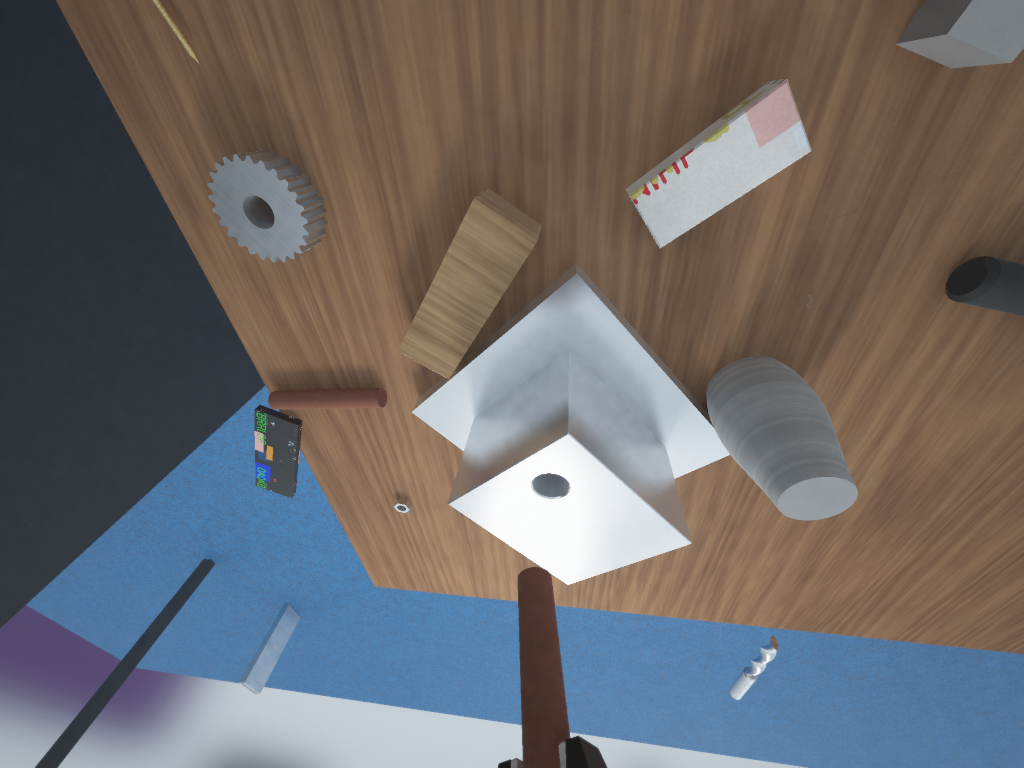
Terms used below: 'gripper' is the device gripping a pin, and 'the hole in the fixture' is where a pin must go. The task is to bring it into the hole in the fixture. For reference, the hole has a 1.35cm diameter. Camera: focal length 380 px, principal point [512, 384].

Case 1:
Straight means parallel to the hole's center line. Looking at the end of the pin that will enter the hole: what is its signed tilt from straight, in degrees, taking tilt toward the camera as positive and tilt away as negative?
-9°
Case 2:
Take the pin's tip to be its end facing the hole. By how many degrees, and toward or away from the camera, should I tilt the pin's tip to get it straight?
9 degrees, toward the camera.
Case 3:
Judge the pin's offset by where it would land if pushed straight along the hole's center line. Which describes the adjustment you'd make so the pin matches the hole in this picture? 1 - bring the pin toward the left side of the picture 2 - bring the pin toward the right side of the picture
2
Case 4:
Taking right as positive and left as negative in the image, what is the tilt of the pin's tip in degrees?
-8°
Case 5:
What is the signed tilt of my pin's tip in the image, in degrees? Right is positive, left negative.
-8°
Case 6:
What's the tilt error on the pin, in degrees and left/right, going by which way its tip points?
8° left
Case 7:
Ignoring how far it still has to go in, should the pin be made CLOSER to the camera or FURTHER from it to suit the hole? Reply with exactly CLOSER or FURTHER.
CLOSER
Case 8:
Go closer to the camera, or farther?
Closer.
